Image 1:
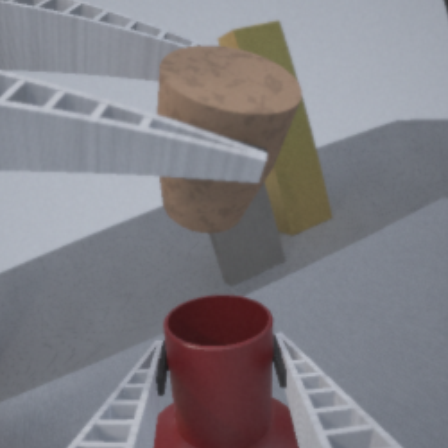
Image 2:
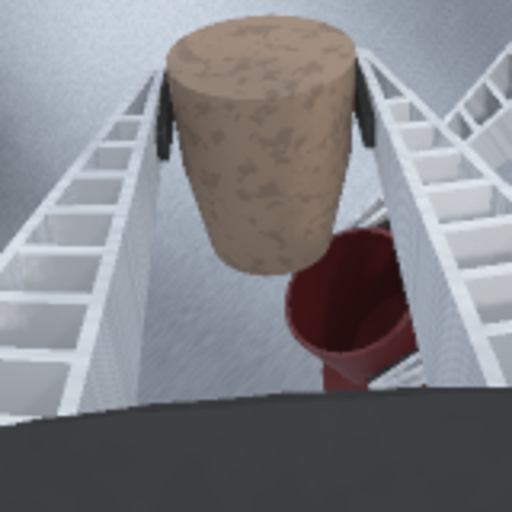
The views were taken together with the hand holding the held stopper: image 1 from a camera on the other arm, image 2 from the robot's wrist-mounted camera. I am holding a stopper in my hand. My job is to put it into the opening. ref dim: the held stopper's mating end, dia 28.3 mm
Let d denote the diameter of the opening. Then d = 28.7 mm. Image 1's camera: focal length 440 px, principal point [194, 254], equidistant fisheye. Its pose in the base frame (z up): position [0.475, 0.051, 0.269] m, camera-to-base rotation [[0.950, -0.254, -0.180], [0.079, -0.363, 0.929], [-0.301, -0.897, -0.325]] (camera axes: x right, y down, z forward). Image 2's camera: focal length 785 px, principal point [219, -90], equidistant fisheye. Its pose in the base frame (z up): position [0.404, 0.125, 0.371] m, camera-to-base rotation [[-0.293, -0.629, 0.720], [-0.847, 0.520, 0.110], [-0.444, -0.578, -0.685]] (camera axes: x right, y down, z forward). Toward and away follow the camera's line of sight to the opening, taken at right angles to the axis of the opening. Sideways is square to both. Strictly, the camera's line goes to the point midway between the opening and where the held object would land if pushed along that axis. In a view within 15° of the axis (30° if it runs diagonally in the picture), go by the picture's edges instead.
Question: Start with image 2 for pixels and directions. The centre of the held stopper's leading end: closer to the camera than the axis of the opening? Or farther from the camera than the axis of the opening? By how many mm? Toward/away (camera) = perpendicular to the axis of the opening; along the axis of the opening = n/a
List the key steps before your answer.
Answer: Image 2: leading end at [271, 237], opening at [349, 290]
Image 1: leading end at [203, 202], opening at [217, 318]
Let g be the gap along the axis, d the offset away from image 2's camera, and s the offset to the right in image 2
s ≈ -2.9 mm
In image 2 it looks 16.8 mm out along the axis: 0.54 g + 0.84 d + 0.01 s = 16.8
In image 1 it looks 29.9 mm out along the axis: 0.87 g + 0.16 d - 0.46 s = 29.9
Solving: g = 33.1 mm, d = -1.2 mm
Answer: Closer, 1.2 mm
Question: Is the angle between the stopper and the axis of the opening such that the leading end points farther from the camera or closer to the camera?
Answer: Closer
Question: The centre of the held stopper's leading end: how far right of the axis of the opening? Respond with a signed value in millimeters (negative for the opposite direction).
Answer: -2.9
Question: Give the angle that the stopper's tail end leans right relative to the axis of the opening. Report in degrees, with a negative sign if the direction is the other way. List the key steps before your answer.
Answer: Leading end at [271, 237]
30 mm back along its center line: [263, 93]
If it were straight, that would be at [182, 151]
The difference has a component of 100.0 px right
At about 6.34 px/mm, that's 100.0 / 6.34 = 15.8 mm
Its tail end leans asin(15.8 / 30) = 32° that way, so its leading end points left
Answer: 32
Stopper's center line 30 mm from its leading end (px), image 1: [225, 104]
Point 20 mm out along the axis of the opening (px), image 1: [213, 252]
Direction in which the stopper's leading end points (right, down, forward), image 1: [-0.15, 0.63, 0.76]
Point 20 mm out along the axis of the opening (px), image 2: [310, 252]
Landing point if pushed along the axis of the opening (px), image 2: [343, 302]
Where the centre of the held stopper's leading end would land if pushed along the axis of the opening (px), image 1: [211, 314]
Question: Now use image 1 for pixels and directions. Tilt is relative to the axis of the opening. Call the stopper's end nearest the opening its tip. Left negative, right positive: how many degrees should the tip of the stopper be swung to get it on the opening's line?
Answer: 12°
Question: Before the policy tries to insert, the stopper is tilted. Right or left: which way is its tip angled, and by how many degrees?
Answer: Left, 12 degrees
